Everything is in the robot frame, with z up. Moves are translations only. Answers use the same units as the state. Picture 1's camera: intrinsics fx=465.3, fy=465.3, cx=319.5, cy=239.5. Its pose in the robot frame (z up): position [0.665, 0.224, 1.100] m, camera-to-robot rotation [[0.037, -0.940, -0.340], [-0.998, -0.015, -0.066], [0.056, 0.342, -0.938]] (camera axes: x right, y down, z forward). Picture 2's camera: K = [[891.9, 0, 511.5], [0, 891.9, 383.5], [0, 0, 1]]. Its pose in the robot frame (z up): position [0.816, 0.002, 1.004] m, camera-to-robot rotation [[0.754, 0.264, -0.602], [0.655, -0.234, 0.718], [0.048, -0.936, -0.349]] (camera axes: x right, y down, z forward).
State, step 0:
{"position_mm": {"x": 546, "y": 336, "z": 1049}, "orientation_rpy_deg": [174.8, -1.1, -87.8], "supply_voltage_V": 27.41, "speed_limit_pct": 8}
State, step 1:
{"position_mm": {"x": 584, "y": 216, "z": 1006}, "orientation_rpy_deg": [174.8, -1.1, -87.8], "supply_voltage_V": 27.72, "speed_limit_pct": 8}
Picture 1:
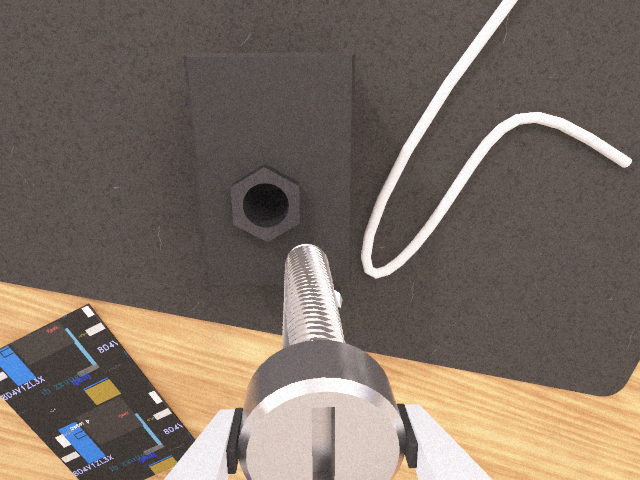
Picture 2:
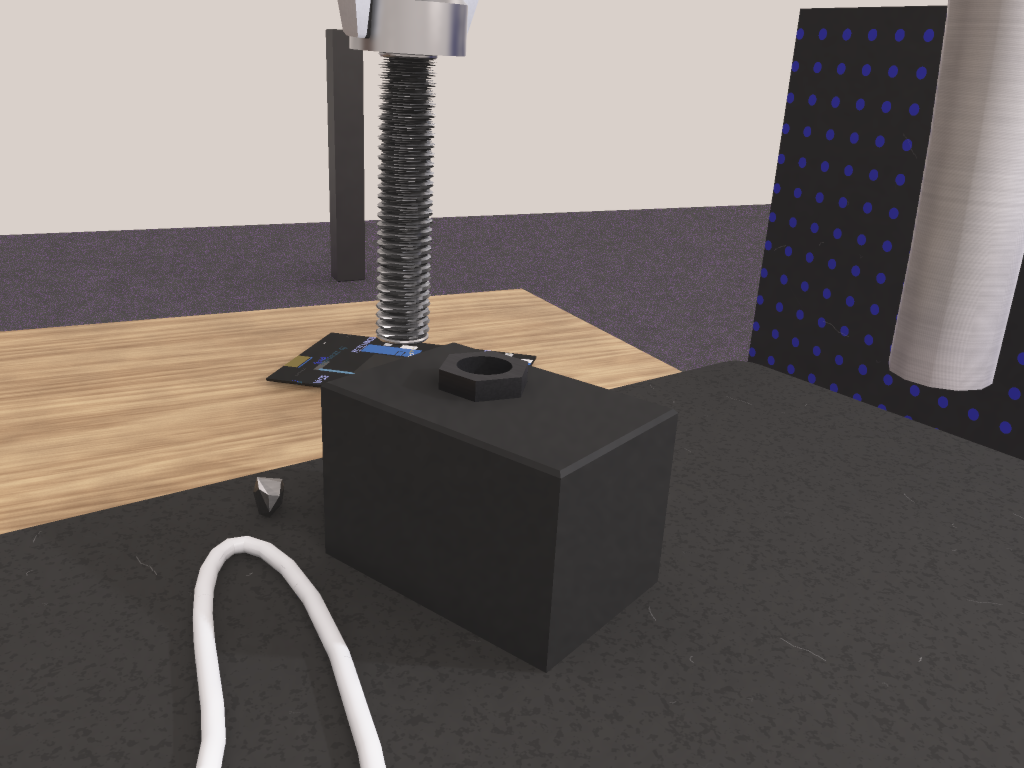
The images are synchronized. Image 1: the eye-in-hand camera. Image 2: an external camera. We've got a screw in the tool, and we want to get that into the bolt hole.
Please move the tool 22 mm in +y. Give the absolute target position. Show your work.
Now at {"x": 584, "y": 216, "z": 1006}
Move by {"x": 0, "y": 22, "z": 0}
x: 584 + 0 = 584
y: 216 + 22 = 238
z: 1006 + 0 = 1006
=> {"x": 584, "y": 238, "z": 1006}
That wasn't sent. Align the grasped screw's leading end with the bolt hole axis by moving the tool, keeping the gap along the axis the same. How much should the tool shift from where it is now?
{"x": 24, "y": 19, "z": 0}
